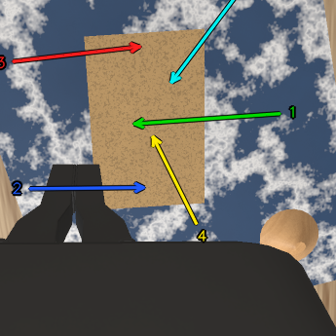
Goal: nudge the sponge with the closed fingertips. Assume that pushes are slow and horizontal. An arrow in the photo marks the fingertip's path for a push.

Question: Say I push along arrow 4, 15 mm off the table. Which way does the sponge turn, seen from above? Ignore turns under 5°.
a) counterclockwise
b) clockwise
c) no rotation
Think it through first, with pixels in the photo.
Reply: The push goes from [196, 223] to [153, 137].
In the photo, it goes mostly up.
The center of mass is at [144, 120].
The push's line passes through the center of mass.
Pushing up, through the center of mass, slides it with almost no turn.
Answer: c
